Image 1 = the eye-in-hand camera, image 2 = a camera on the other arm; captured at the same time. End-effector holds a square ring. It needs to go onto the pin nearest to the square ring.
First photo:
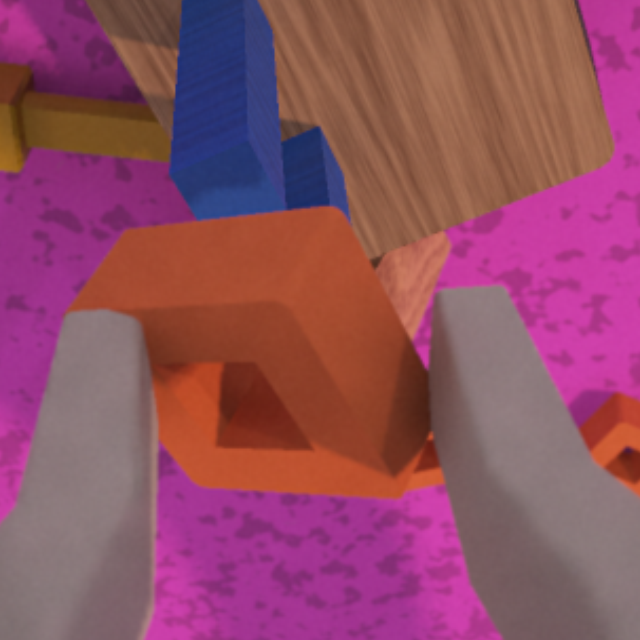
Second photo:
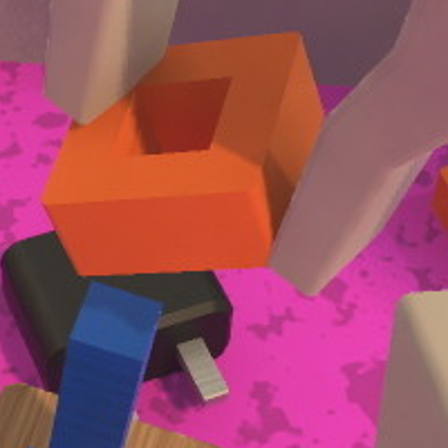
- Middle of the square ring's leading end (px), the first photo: (285, 317)
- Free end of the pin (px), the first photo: (228, 192)
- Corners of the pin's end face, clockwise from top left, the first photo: (168, 174), (248, 140), (286, 209), (210, 241)
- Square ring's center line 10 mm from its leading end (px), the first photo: (246, 385)
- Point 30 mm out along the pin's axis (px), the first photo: (229, 334)
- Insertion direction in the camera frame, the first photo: [-0.08, -0.67, 0.73]
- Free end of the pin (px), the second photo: (117, 320)
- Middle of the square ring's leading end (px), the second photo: (201, 193)
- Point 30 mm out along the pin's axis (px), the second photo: (148, 187)
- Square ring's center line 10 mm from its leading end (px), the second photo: (178, 136)
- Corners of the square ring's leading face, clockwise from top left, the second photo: (130, 128), (326, 110), (284, 268), (74, 278)
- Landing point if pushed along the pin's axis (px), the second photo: (162, 332)
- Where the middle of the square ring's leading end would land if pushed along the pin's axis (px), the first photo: (275, 169)
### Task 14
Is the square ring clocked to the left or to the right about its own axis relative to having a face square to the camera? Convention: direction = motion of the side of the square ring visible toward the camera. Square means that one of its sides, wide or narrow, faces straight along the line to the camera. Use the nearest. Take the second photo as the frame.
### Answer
Left
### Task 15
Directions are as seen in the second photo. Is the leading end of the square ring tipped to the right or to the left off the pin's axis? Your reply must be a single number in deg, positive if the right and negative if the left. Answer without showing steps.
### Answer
28
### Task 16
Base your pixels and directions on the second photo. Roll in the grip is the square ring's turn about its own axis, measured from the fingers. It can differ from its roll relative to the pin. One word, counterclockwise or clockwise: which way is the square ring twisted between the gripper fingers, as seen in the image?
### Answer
counterclockwise
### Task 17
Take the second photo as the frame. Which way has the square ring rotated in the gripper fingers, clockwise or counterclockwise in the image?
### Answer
Counterclockwise
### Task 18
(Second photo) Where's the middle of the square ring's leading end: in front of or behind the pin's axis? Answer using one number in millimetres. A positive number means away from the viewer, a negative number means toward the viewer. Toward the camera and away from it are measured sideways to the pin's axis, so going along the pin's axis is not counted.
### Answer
-0.1
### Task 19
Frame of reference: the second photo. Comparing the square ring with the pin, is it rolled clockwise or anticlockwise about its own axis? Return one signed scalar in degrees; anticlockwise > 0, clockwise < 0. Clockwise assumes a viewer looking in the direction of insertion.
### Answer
1
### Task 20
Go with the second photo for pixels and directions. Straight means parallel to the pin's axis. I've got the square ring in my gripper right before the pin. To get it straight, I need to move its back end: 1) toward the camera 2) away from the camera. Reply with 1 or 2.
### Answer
1
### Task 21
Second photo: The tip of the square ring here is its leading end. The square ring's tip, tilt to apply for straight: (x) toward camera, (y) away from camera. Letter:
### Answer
y
